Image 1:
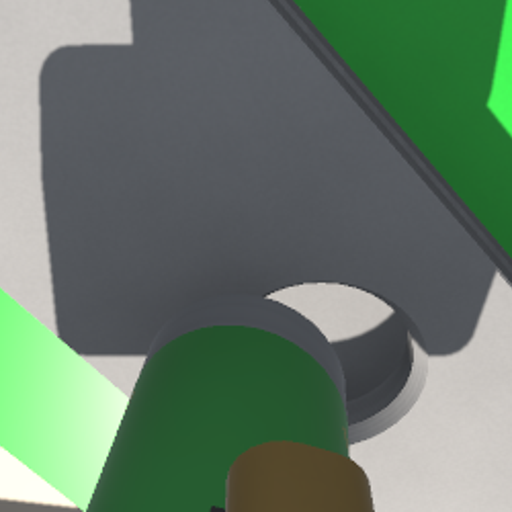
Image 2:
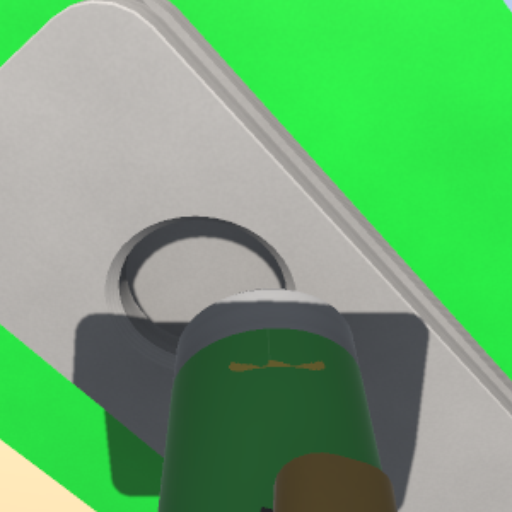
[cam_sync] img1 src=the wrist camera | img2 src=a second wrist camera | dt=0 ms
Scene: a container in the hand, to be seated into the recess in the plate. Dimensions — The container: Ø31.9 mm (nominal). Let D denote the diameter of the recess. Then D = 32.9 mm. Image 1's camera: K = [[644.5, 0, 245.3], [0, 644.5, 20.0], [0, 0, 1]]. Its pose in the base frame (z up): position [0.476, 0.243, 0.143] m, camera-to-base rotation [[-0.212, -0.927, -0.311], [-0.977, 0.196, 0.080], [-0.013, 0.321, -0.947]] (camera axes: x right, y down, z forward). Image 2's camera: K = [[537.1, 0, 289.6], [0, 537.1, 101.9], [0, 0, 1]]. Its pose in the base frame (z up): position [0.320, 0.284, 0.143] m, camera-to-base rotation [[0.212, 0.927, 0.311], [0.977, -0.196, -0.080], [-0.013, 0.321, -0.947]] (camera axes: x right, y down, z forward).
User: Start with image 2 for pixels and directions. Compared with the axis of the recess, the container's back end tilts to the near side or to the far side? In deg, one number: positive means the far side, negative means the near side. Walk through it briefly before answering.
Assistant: Leading end at [265, 342]
20 mm back along its center line: [271, 456]
If it were straight, that would be at [258, 442]
The difference has a component of 14.5 px to the far side
At about 4.94 px/mm, that's 14.5 / 4.94 = 2.9 mm
Its back end leans asin(2.9 / 20) = 8° that way, so its leading end points to the near side
So: 8
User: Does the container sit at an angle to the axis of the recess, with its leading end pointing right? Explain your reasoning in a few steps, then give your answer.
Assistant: Leading end at [265, 342]
20 mm back along its center line: [271, 456]
If it were straight, that would be at [258, 442]
The difference has a component of 16.2 px right
At about 6.63 px/mm, that's 16.2 / 6.63 = 2.4 mm
Its back end leans asin(2.4 / 20) = 7° that way, so its leading end points left
So: no
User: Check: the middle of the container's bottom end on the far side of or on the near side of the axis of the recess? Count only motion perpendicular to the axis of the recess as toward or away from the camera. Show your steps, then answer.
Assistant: Image 2: leading end at [265, 342], recess at [201, 300]
Image 1: leading end at [244, 377], recess at [319, 369]
Let g be the gap along the axis, d the offset away from image 2's camera, and s the offset to the right in image 2
s ≈ 13.3 mm
In image 2 it looks 4.6 mm out along the axis: 0.64 g + 0.76 d - 0.07 s = 4.6
In image 1 it looks 0.2 mm out along the axis: 0.74 g - 0.65 d - 0.19 s = 0.2
Solving: g = 5.8 mm, d = 2.4 mm
So: far side
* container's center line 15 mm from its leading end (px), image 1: [232, 454]
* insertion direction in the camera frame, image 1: [0.01, -0.32, 0.95]
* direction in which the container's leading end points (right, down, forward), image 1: [0.11, -0.16, 0.98]
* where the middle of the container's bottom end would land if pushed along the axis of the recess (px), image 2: [267, 320]
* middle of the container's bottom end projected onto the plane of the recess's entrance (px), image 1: [245, 348]
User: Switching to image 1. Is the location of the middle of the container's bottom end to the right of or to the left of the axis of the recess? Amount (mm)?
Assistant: left, 12.4 mm
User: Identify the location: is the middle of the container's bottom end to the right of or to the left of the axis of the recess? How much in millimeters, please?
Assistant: left, 12.4 mm
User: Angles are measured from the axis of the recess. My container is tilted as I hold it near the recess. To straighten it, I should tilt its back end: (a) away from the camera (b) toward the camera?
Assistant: a
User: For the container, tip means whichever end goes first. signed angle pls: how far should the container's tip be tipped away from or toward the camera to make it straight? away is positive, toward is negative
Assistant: -10°
